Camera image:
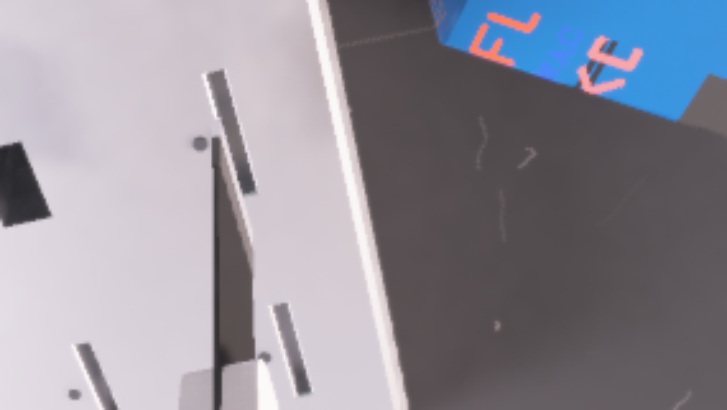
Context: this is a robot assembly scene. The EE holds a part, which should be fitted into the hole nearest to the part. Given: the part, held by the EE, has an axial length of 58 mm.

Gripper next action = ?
It's lined up and straight, so push it straight in.
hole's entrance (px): x=232, y=136
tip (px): x=232, y=177
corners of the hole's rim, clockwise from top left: x=205, y=75, x=223, y=70, x=257, y=192, x=239, y=196
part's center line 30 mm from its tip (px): x=235, y=331
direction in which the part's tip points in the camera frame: [-0.01, -0.72, 0.69]
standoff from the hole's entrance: 9.8 mm
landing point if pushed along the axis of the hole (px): x=232, y=136
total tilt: 0.0 degrees
